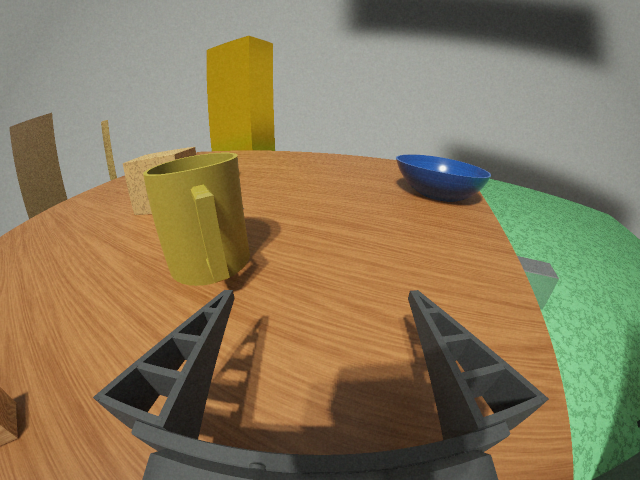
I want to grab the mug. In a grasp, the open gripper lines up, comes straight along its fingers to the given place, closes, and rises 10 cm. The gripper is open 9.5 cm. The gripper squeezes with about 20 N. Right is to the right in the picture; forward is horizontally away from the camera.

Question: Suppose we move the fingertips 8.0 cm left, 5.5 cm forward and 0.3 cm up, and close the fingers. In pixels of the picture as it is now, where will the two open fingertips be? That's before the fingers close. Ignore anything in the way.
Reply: (162, 240) and (274, 240)

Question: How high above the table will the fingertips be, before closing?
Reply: 4.5 cm

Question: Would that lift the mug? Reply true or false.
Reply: true
